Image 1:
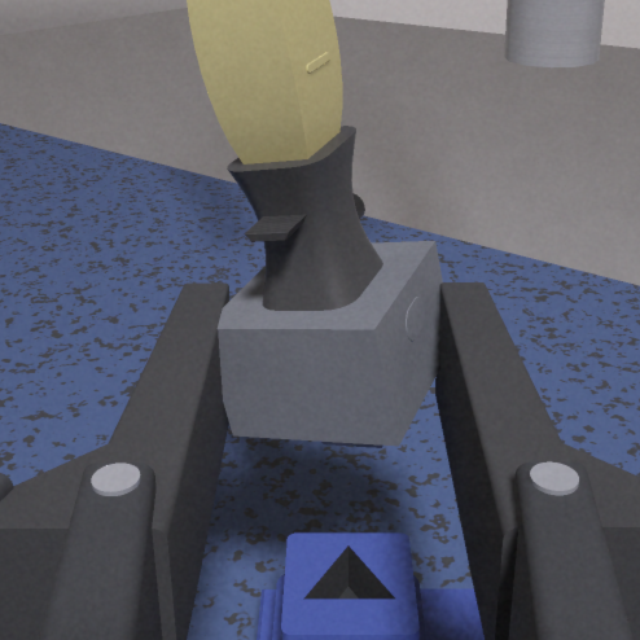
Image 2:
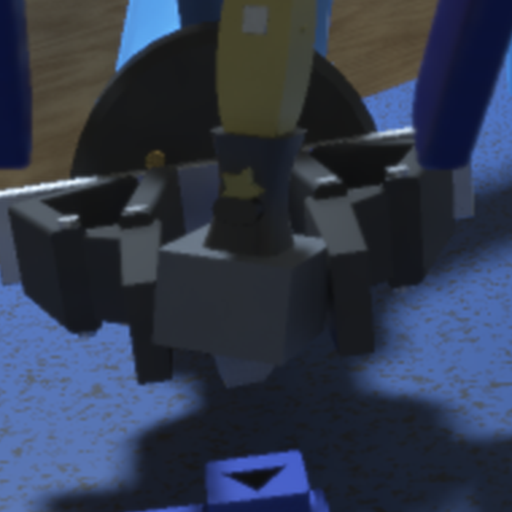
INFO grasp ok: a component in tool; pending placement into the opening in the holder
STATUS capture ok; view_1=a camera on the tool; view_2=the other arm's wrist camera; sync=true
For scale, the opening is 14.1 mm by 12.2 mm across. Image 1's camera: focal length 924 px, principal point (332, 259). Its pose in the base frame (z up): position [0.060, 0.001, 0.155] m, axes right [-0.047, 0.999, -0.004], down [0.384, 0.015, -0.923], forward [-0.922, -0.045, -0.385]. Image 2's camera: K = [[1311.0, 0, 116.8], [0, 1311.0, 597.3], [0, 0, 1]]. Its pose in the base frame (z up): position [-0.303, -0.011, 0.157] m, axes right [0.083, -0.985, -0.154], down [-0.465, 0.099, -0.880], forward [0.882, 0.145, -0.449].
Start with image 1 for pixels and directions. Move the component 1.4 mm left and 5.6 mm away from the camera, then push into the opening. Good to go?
No. That move goes the wrong way. Swing the component's tail end 11.5° right, pivoting on its bottom. Roll it 22.3° counterclockwise, as seen from its tail end. Move the component 1.4 mm left and 5.6 mm towards the camera. Then push it straight in.
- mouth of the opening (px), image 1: (349, 580)
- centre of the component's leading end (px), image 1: (359, 435)
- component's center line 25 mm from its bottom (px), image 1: (325, 287)
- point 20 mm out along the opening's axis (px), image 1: (349, 472)
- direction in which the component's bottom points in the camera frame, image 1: [0.20, 0.90, 0.38]
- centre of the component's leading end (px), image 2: (236, 380)
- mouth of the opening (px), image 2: (255, 476)
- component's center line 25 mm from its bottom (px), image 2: (248, 249)
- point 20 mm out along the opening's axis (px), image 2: (244, 383)
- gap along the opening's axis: 22.7 mm
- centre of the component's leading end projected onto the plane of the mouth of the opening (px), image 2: (249, 488)
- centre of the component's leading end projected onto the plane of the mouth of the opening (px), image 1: (357, 555)
